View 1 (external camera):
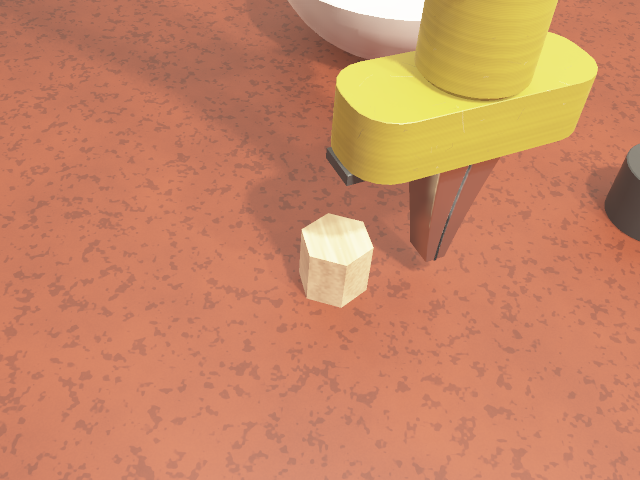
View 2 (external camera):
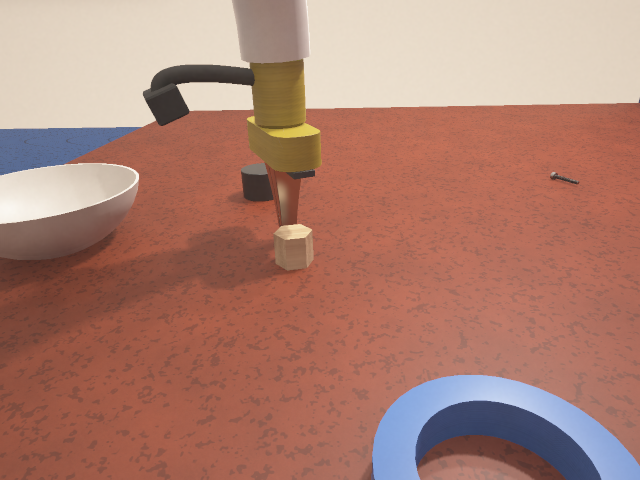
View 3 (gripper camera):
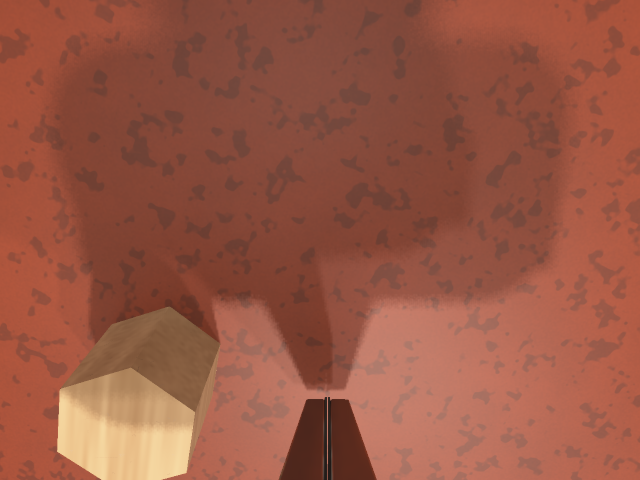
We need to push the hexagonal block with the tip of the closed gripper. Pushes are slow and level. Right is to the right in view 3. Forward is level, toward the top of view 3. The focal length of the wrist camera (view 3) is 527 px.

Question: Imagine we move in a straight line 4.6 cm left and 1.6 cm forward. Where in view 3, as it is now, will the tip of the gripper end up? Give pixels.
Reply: (149, 368)

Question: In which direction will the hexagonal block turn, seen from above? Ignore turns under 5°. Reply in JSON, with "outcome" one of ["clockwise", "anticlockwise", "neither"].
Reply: {"outcome": "anticlockwise"}

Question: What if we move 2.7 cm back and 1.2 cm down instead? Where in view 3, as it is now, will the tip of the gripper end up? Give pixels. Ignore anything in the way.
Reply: (327, 467)

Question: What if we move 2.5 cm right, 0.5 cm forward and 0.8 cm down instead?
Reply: (416, 389)

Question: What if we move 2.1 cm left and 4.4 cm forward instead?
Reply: (239, 268)

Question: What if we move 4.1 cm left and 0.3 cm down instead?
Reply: (178, 413)
